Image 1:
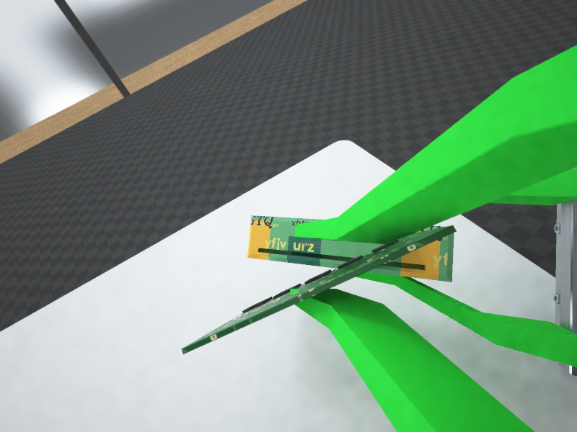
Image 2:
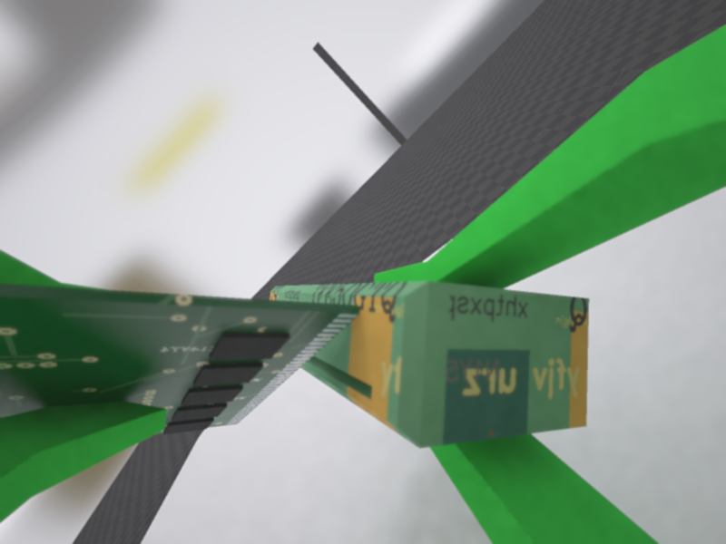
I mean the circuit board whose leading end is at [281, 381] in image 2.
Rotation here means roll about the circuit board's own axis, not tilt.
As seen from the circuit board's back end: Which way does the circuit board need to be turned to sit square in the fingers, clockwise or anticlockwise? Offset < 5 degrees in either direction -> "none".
Clockwise
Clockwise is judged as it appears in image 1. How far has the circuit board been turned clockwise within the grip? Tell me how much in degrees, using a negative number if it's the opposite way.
-31
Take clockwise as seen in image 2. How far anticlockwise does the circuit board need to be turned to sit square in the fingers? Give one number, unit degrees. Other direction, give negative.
-31
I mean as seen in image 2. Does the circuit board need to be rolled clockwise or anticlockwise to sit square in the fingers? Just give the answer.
Clockwise
